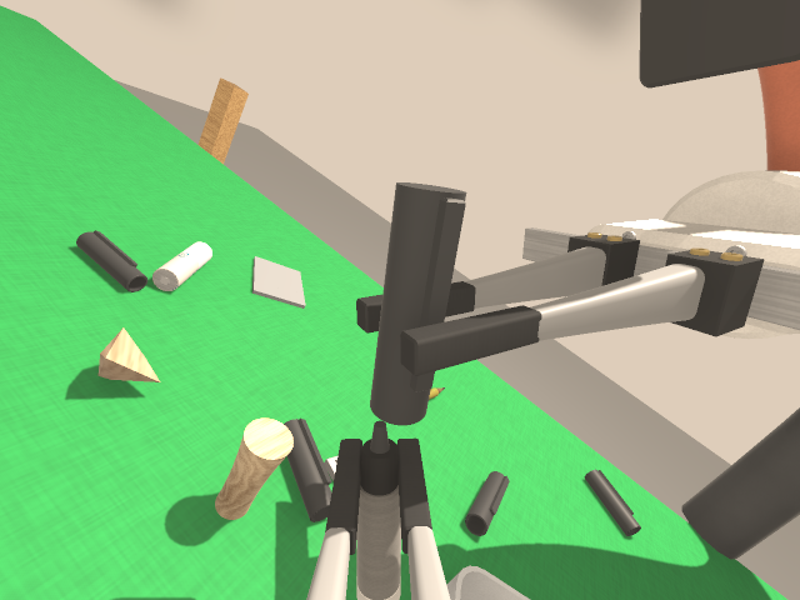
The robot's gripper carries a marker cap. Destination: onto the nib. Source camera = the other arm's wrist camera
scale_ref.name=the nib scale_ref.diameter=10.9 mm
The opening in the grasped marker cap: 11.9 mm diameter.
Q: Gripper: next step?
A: Tilt the marker cap's back end 6° left and 7° to the far side, pivoting on its leading end. Shift the marker cap 5 mm left and 5 mm to the far side. Then push it straight on.
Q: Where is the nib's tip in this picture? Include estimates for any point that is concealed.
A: (380, 424)
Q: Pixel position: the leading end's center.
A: (398, 407)
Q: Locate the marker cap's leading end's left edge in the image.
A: (369, 404)
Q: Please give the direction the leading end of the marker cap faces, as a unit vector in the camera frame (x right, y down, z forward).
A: [-0.13, 0.93, 0.35]
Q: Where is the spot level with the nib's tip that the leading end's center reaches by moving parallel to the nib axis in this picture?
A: (397, 434)
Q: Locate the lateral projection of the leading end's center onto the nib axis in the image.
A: (380, 397)
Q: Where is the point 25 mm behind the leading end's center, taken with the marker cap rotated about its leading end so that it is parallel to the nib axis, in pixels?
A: (400, 313)
